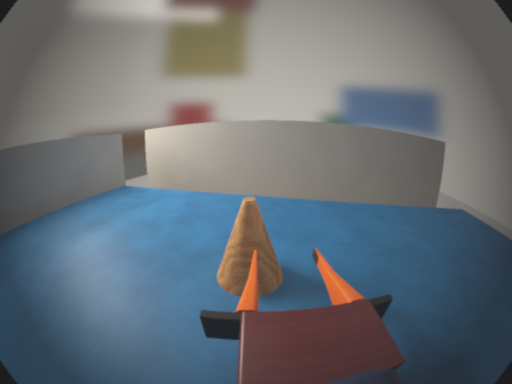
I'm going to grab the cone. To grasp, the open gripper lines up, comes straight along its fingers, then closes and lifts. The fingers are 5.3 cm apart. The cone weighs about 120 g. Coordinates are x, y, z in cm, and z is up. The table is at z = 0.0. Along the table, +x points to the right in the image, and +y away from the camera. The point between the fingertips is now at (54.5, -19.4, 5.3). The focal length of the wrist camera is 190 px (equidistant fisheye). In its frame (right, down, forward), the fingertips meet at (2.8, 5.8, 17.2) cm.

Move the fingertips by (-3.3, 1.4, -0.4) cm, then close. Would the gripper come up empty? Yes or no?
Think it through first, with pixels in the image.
Open fingertips: (225, 248) and (277, 249)
Their height above the table: 4.9 cm
Way in: clear.
The fingers overlap it by 0.6 cm from their tips.
They meet a corner or a slope.
That's too steep for friction to hold.
Answer: Yes

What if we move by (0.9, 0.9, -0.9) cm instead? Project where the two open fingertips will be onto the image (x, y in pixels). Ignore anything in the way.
(266, 256) and (317, 254)

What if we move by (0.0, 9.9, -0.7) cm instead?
(257, 219) and (293, 219)
